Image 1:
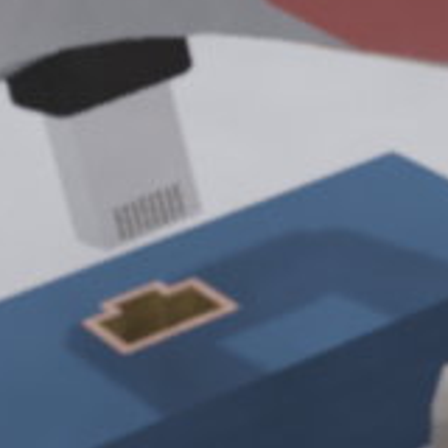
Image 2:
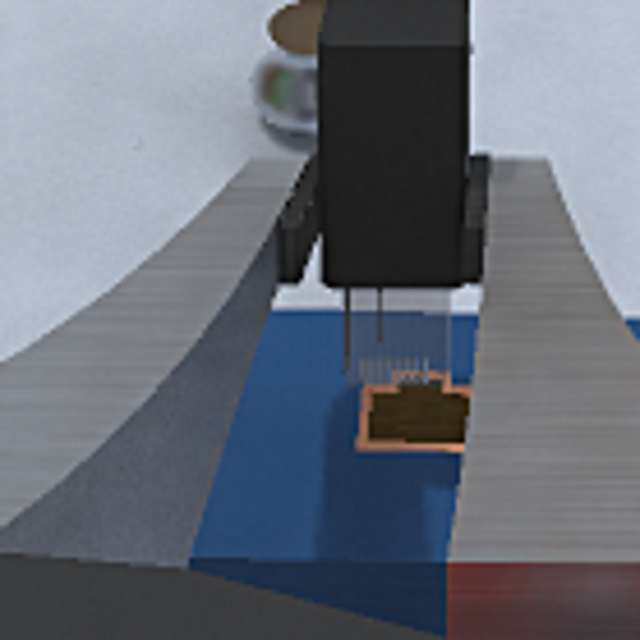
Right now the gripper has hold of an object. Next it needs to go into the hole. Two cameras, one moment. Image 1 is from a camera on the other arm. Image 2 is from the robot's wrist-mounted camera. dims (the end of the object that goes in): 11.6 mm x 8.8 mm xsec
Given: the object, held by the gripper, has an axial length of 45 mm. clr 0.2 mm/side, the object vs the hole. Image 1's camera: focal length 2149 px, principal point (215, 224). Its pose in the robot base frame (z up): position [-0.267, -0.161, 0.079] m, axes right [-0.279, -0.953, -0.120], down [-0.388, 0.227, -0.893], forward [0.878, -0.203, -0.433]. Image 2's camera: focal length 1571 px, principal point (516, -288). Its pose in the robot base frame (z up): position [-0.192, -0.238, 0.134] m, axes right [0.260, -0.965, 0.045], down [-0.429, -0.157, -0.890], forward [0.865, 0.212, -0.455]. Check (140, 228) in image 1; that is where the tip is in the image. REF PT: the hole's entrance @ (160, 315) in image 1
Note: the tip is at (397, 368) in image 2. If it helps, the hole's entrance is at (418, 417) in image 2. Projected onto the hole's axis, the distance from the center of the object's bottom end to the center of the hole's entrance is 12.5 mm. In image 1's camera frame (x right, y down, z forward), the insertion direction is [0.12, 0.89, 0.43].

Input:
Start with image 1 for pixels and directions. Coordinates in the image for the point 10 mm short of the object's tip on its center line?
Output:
(115, 136)
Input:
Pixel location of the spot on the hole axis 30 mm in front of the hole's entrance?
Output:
(121, 54)
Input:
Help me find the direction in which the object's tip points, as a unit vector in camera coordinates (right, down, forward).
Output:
[0.24, 0.93, 0.30]
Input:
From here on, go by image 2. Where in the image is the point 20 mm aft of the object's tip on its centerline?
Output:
(396, 218)
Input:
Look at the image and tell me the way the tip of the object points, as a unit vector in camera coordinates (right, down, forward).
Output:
[-0.02, 0.96, 0.29]
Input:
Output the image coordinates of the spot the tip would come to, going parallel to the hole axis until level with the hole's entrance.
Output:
(396, 441)
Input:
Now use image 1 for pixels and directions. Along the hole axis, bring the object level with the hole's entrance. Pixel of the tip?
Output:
(156, 334)
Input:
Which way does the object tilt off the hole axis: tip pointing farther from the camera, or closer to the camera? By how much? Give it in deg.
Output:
9 degrees closer
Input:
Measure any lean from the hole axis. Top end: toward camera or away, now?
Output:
away
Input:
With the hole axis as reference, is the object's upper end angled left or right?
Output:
left
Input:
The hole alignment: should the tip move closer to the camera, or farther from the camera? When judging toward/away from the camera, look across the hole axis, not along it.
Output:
farther
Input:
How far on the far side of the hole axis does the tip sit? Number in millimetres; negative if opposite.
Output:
-4.1
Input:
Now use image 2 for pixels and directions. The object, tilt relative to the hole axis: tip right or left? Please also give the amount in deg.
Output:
1 degree right
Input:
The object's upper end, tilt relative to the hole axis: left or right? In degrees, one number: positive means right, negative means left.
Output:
-1
